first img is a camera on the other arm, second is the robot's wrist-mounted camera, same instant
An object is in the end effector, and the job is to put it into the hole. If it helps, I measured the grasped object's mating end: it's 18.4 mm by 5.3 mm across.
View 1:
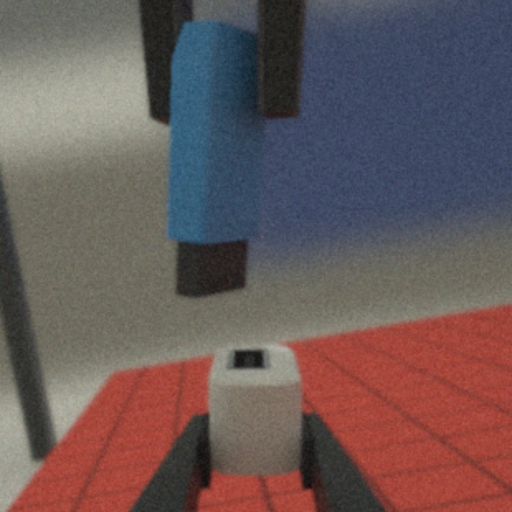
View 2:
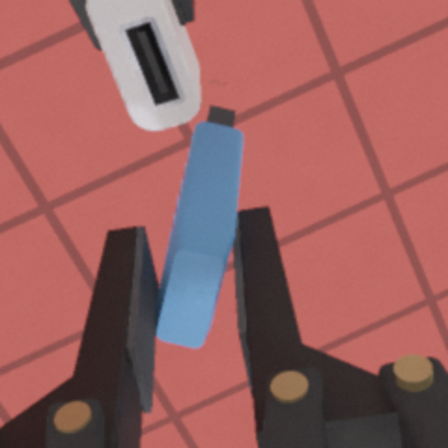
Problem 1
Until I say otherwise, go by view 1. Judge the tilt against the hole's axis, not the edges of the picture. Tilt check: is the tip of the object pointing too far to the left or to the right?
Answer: left
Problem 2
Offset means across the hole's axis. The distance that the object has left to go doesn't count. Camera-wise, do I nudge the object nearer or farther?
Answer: nearer
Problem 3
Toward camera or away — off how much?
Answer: 16.8 mm away from the camera.
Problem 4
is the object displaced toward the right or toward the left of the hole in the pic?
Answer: toward the left
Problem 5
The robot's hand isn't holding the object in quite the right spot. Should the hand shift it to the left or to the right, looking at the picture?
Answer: It should shift it to the right.
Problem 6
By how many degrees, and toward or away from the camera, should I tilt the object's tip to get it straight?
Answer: 4 degrees, toward the camera.
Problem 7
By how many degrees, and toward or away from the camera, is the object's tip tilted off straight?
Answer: 4 degrees, away from the camera.
